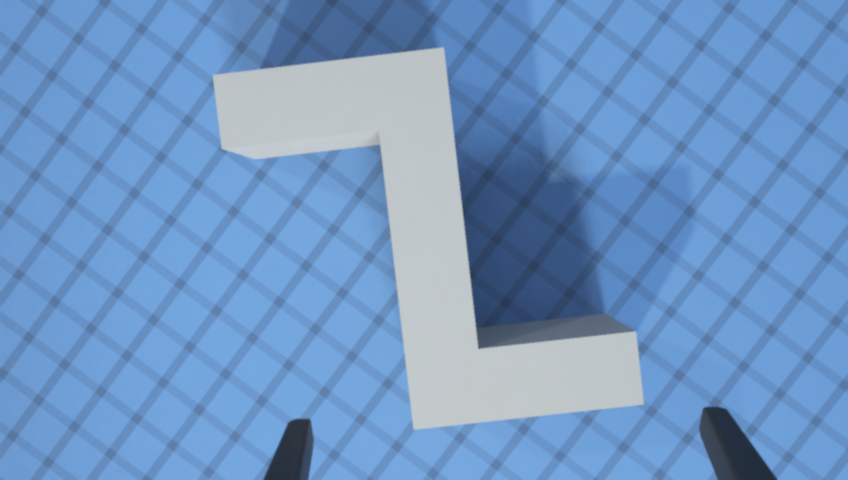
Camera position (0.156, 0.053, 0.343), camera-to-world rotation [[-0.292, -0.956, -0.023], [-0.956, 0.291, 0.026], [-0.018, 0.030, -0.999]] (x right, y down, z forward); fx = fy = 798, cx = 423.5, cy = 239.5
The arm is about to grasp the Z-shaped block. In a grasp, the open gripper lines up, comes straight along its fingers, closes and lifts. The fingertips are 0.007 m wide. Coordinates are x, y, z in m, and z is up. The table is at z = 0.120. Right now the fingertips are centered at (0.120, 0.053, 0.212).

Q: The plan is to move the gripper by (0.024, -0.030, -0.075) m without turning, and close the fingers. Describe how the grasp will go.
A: A finger hits the Z-shaped block on the way in.

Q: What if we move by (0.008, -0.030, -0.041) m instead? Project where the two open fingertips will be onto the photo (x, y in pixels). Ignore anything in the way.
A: (464, 303) and (762, 294)

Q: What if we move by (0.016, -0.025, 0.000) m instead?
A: (430, 294) and (822, 282)
